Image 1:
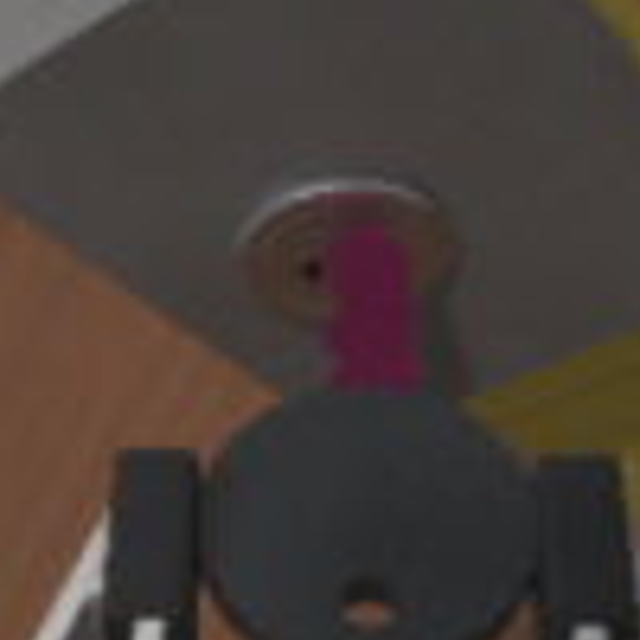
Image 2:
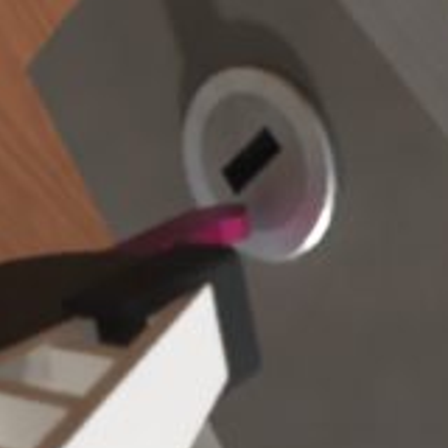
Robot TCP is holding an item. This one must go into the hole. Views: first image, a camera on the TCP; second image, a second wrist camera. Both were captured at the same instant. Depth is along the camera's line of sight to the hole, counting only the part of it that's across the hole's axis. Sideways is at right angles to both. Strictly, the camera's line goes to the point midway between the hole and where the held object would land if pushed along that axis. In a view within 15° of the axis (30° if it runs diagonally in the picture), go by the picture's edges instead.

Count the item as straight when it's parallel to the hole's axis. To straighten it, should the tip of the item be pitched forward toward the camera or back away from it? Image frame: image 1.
The tip should be pitched forward toward the camera.

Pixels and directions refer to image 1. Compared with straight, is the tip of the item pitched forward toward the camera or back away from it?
The tip is pitched back away from the camera.

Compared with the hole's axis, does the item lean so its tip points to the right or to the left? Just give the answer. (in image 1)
Right

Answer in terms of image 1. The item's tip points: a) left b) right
b

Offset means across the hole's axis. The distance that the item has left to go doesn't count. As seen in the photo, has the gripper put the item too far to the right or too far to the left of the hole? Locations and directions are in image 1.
It has put it too far to the right.

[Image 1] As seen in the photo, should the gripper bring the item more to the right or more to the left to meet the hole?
It should bring it more to the left.

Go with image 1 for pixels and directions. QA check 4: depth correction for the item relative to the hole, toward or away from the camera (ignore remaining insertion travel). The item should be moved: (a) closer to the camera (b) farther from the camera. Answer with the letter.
b

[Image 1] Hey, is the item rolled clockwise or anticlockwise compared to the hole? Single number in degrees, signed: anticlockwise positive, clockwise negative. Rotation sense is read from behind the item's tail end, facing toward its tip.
-35
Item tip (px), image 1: [360, 233]
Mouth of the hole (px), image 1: [344, 257]
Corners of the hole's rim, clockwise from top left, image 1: [295, 268], [375, 229], [394, 245], [315, 283]
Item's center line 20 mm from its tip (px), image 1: [365, 416]
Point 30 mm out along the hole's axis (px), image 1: [382, 566]
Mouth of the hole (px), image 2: [251, 160]
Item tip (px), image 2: [239, 214]
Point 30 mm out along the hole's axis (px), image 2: [29, 194]
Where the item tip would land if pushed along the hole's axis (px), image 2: [249, 212]
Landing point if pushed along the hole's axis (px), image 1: [359, 219]
